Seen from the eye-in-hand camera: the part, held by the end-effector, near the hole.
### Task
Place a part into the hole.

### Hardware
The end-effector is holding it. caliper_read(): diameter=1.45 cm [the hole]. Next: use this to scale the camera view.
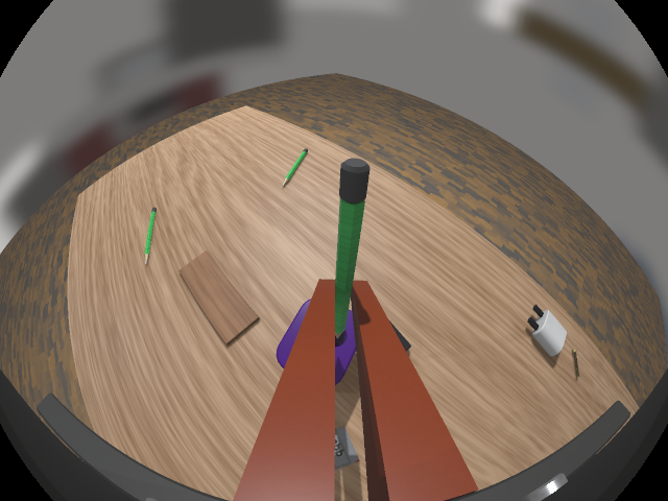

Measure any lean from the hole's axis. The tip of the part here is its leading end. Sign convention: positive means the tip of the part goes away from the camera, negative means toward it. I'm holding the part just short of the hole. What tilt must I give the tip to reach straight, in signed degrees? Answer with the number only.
6
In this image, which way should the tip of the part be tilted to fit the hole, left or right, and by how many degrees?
Left, 3 degrees
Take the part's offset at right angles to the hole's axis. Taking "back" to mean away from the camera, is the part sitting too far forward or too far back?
too far forward
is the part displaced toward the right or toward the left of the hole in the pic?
toward the right
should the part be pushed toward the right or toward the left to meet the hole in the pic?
toward the left
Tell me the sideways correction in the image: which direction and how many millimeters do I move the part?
Left, 1.8 mm
